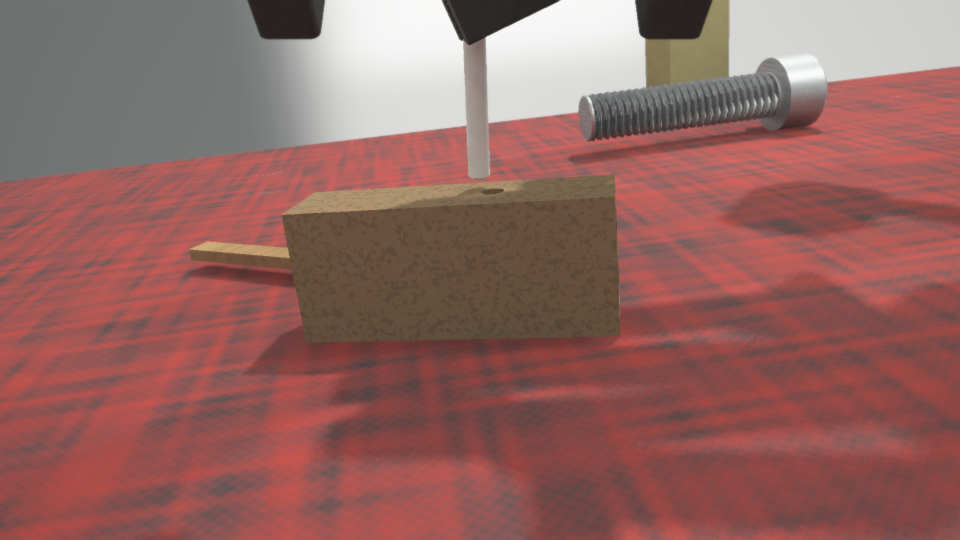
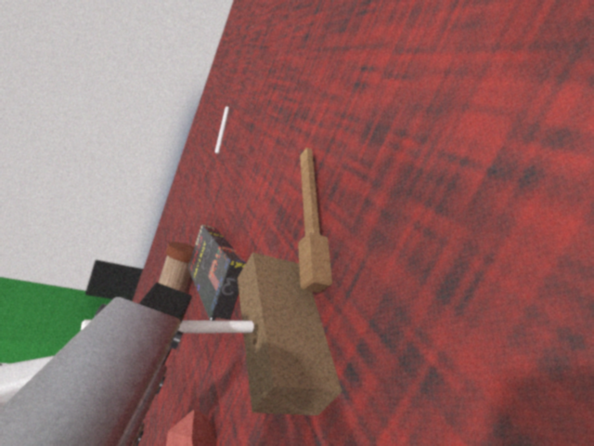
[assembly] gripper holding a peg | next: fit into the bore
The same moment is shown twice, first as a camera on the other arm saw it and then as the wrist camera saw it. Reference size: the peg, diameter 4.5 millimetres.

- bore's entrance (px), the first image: (492, 191)
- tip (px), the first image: (479, 177)
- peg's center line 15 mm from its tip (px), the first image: (476, 106)
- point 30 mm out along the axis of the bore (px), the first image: (477, 39)
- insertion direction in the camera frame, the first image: [0.10, 0.94, 0.33]
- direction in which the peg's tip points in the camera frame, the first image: [0.03, 0.89, 0.45]
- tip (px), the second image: (252, 326)
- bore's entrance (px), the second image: (255, 339)
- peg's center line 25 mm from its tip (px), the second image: (189, 326)
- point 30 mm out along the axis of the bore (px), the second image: (181, 329)
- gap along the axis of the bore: 2 mm
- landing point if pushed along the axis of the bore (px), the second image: (257, 327)
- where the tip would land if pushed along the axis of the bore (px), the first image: (480, 188)

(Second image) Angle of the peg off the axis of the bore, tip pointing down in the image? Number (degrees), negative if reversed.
-8

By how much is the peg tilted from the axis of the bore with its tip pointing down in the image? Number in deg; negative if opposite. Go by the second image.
-8

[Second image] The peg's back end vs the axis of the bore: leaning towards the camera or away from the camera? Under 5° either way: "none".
none

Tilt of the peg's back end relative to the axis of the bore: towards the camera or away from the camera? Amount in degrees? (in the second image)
2° away

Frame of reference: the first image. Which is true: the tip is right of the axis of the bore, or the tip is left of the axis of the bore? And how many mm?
2 mm left

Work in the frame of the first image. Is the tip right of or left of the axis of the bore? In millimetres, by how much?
2 mm left
